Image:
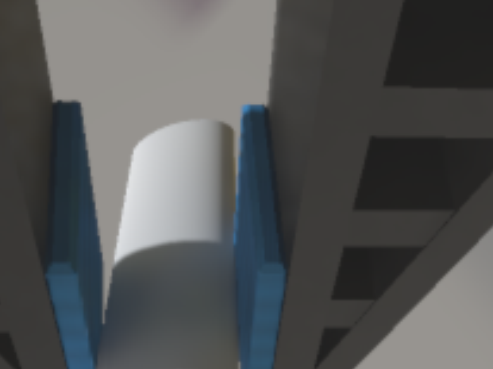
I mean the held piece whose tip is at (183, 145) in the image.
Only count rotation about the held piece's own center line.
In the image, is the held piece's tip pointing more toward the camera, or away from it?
away

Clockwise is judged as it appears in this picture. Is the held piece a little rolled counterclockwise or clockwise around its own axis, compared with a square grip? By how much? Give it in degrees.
18 deg counterclockwise

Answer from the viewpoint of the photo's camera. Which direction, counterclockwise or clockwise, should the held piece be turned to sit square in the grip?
clockwise
